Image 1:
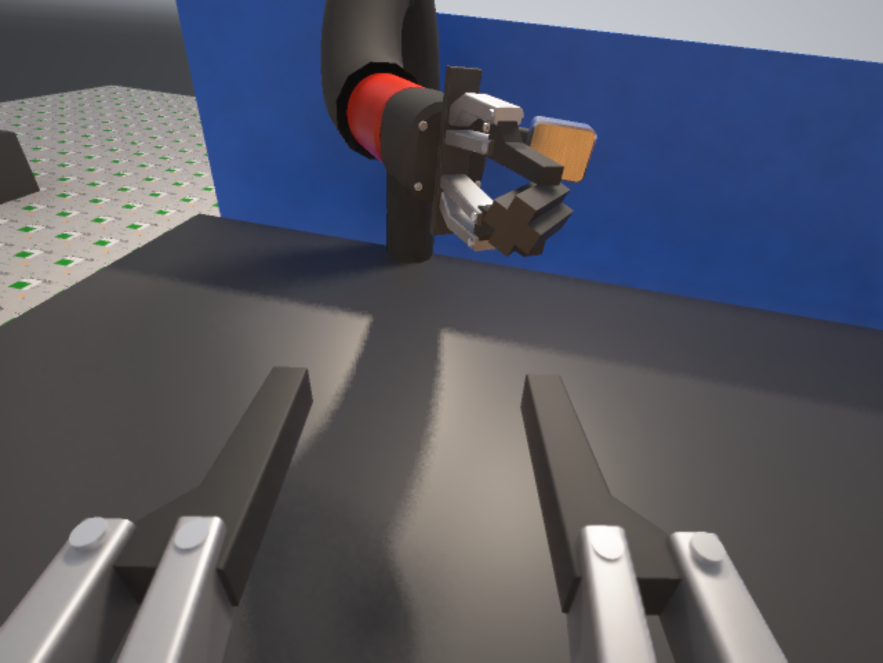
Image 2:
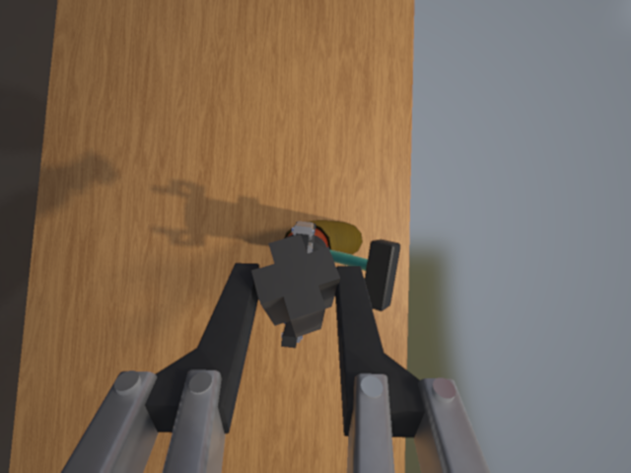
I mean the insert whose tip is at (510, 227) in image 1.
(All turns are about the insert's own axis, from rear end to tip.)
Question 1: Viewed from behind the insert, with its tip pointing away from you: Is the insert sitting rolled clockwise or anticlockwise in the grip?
Anticlockwise
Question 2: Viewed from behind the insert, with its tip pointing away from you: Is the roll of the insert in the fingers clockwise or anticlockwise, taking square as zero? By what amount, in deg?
Anticlockwise, 20°
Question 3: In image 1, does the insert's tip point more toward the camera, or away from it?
Toward
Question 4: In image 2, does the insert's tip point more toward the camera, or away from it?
Away
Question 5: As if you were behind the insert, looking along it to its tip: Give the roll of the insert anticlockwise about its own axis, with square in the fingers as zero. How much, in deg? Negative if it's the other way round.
20
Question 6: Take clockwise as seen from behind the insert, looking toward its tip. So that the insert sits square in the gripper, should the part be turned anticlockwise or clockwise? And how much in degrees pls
Clockwise, 20°
